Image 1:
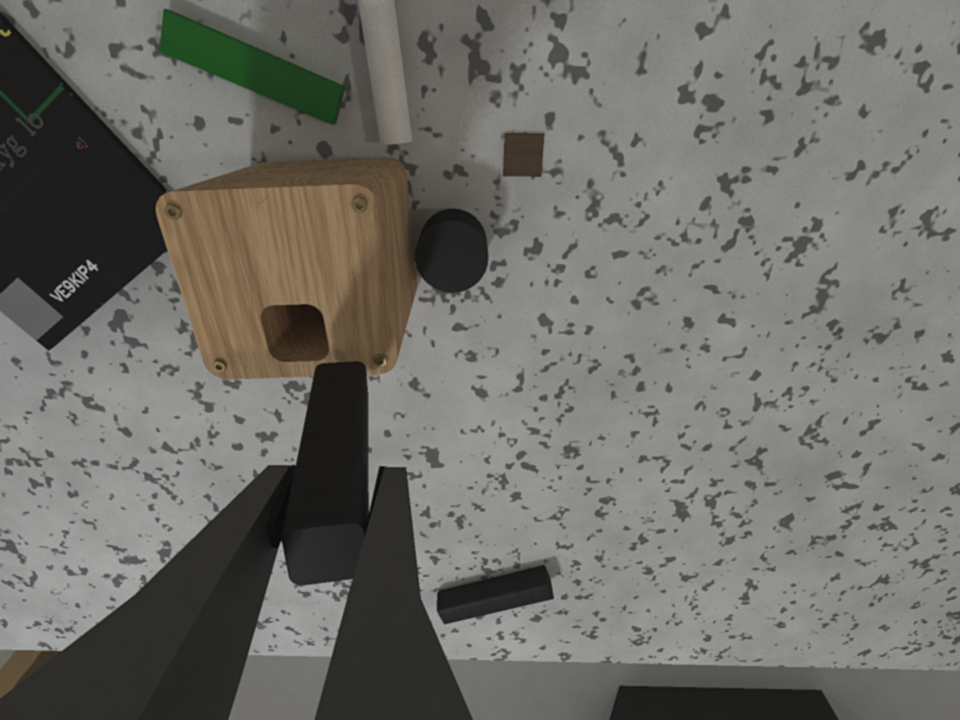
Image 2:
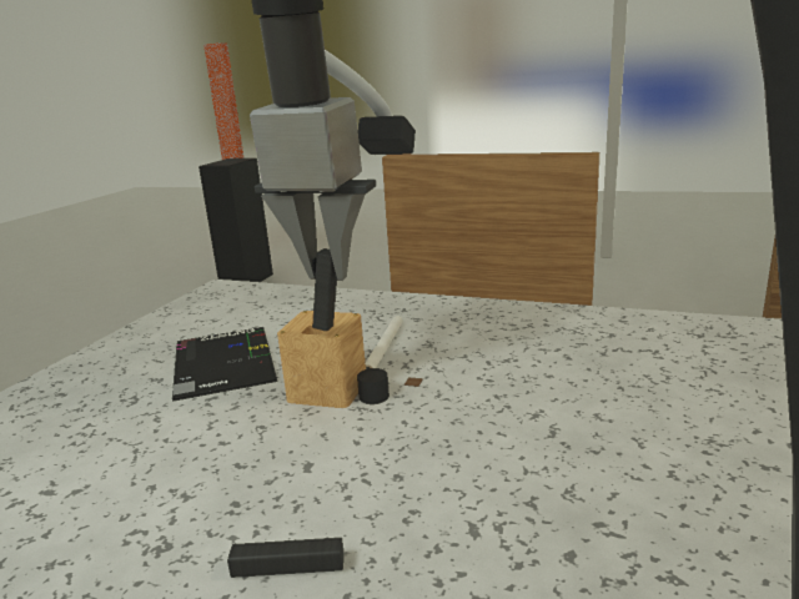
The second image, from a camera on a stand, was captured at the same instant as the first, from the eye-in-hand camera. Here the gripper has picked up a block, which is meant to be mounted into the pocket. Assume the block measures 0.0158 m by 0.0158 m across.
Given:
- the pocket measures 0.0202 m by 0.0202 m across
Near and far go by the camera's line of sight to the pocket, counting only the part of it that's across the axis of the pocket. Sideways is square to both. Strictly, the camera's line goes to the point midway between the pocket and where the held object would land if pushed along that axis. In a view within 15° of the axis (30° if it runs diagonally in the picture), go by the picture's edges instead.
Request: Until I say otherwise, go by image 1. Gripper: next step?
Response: Tilt the block's rear end 8° left and 6° away from the camera, pivoting on its leading end. Roll it 3° counterclockwise, as seen from its rear end. Move the block 20.3 mm left and 2.1 mm towards the camera. Then guide it straight in.
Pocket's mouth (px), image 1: [295, 333]
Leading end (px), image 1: [342, 383]
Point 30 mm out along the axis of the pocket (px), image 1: [262, 379]
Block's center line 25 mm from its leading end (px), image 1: [338, 427]
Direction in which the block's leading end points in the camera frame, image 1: [-0.18, -0.45, 0.88]
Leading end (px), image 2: [323, 326]
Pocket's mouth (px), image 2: [314, 330]
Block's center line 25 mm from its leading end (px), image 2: [324, 301]
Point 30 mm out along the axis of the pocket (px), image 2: [310, 299]
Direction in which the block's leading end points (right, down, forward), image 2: [-0.11, 0.91, 0.39]
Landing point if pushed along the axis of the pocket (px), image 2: [324, 336]
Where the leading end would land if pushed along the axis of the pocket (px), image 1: [348, 368]
